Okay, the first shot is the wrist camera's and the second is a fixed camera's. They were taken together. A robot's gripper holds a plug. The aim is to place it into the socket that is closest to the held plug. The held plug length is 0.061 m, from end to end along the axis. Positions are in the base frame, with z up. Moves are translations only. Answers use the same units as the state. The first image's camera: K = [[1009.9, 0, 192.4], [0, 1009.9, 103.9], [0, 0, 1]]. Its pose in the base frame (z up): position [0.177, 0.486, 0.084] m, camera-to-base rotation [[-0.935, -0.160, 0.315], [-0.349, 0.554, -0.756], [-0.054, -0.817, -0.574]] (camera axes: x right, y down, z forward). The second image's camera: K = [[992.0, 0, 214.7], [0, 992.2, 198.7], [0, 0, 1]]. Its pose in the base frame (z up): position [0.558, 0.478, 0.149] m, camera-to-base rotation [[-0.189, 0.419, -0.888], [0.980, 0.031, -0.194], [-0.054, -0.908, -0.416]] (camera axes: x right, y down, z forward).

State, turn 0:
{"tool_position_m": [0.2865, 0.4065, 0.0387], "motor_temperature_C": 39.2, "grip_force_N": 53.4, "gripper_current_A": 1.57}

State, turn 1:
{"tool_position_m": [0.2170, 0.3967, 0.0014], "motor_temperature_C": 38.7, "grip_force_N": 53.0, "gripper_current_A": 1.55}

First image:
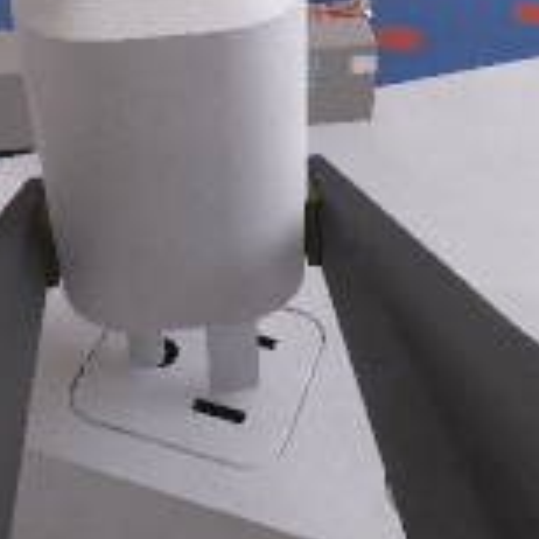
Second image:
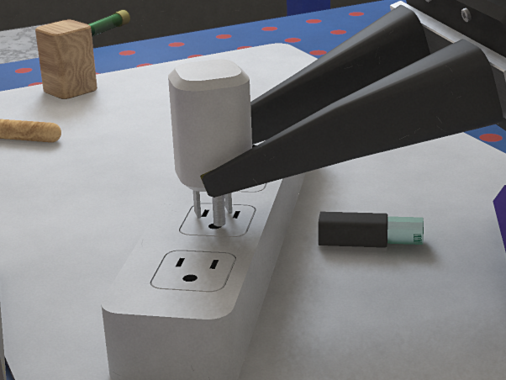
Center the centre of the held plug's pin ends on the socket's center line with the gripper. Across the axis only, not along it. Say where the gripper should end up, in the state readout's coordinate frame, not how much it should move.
[0.2158, 0.3971, 0.0014]
